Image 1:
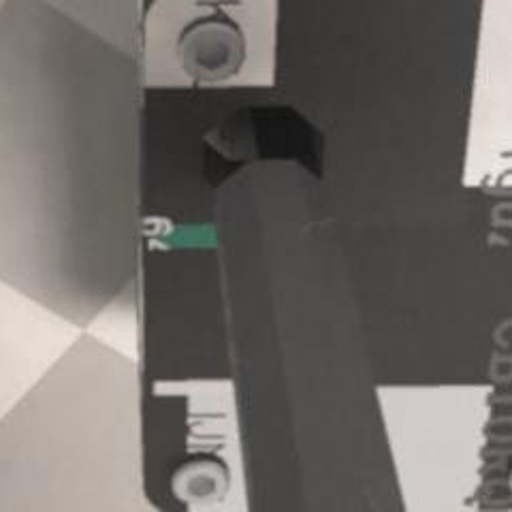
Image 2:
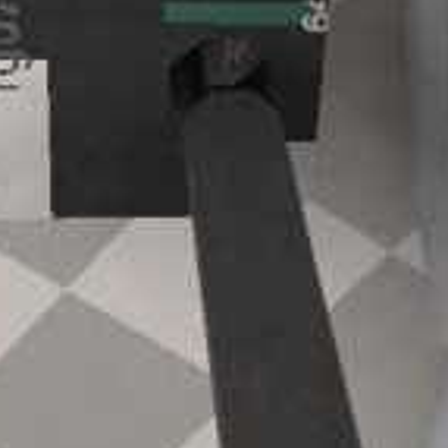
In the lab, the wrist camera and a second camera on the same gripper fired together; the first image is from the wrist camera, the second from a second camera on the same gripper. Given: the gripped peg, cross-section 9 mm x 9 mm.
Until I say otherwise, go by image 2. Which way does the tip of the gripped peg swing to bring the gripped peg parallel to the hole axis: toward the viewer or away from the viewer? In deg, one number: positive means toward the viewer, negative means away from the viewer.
0

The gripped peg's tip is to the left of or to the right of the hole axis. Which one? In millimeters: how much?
0.2 mm right

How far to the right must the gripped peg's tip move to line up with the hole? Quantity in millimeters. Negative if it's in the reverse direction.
-0.2

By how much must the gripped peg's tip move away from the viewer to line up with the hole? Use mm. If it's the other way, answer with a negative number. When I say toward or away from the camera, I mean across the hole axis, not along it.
-0.3

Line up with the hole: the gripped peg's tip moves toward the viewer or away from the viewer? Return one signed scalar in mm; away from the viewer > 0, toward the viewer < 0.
-0.3

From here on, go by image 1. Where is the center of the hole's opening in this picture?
(263, 157)

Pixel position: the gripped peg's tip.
(270, 207)

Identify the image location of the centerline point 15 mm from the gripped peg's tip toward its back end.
(293, 336)

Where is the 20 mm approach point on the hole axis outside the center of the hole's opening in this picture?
(292, 317)

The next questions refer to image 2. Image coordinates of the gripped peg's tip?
(230, 130)

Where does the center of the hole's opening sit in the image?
(220, 84)

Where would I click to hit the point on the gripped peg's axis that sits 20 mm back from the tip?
(258, 283)

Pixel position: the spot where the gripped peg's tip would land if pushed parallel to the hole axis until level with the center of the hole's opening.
(222, 86)

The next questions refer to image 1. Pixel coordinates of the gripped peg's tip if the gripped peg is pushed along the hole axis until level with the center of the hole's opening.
(261, 155)

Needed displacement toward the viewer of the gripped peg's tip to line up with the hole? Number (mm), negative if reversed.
-0.3
